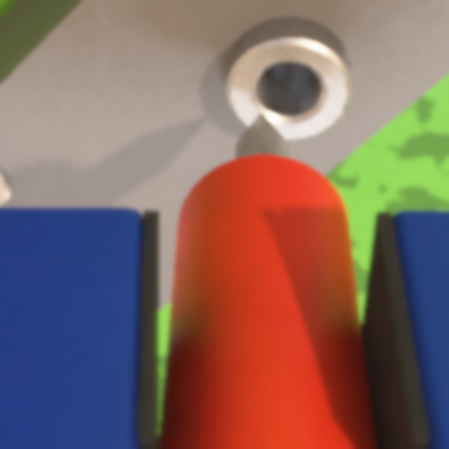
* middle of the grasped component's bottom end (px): (261, 116)
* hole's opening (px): (288, 93)
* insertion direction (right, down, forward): [0.03, -0.64, 0.77]
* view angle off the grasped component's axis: 25.4°
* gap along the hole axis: 3 mm
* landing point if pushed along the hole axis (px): (261, 96)
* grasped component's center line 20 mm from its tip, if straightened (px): (259, 272)
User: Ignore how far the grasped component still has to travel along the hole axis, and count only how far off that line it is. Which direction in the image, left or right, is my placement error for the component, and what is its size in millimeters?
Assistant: Left, 2 mm
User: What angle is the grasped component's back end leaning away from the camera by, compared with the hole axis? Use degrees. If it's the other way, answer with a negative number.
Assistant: -10.7
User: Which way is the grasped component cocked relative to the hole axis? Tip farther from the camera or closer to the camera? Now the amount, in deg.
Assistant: 10.7° farther
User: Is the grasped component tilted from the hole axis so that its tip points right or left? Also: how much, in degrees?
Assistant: 0.8° left
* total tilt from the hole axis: 10.8°
